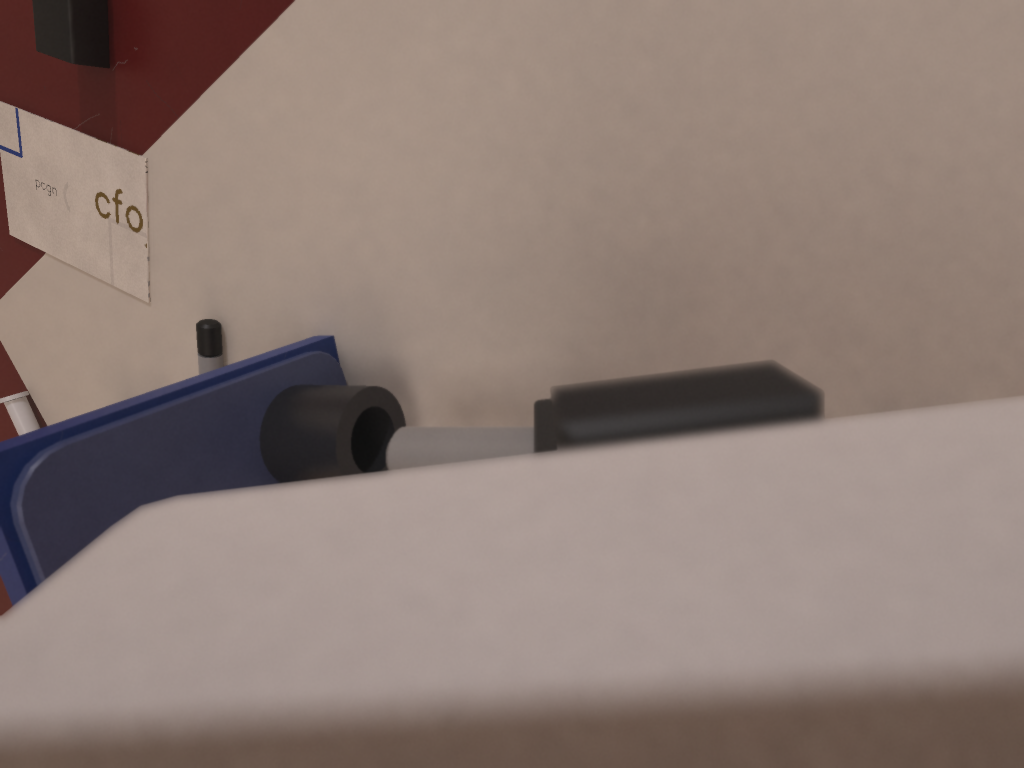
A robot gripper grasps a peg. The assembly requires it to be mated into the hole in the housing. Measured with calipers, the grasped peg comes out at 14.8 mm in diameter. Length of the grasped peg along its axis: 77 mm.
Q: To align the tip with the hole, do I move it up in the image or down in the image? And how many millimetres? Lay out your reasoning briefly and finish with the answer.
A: Tip at (398, 456), hole at (373, 440)
Gap along the axis ≈ 16.7 mm
Pushed straight in, it lands at (347, 451)
Its miss has a component of 13.6 px down in the image
Scale that way ≈ 3.69 px/mm
Offset = 13.6 / 3.69 = 3.7 mm
Answer: 3.7 mm up
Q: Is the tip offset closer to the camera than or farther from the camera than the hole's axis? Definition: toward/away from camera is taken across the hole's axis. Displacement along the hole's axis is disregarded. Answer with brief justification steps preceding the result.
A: Tip at (398, 456), hole at (373, 440)
Gap along the axis ≈ 16.7 mm
Pushed straight in, it lands at (347, 451)
Its miss has a component of 25.0 px closer to the camera
Scale that way ≈ 2.43 px/mm
Offset = 25.0 / 2.43 = 10.3 mm
Answer: Closer
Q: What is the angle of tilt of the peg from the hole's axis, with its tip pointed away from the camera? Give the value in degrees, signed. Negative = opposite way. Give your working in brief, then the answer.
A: Tip at (398, 456)
20 mm back along its center line: (468, 457)
If it were straight, that would be at (466, 461)
The difference has a component of 1.7 px farther from the camera
At about 2.15 px/mm, that's 1.7 / 2.15 = 0.8 mm
Its back end leans asin(0.8 / 20) = 2° that way, so its tip points closer to the camera
Answer: -2
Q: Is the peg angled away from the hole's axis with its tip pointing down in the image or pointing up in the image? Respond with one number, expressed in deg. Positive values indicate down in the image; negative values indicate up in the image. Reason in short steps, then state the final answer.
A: Tip at (398, 456)
20 mm back along its center line: (468, 457)
If it were straight, that would be at (466, 461)
The difference has a component of 4.2 px up in the image
At about 4.21 px/mm, that's 4.2 / 4.21 = 1.0 mm
Its back end leans asin(1.0 / 20) = 3° that way, so its tip points down in the image
Answer: 3
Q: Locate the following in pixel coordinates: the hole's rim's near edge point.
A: (351, 438)
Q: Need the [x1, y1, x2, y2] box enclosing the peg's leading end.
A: [385, 434, 410, 477]
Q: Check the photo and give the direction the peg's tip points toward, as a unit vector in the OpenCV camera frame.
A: [-0.91, 0.03, 0.42]
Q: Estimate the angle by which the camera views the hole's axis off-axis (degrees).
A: 51
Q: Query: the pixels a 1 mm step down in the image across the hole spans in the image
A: 3.6
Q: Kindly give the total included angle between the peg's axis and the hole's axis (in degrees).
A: 4
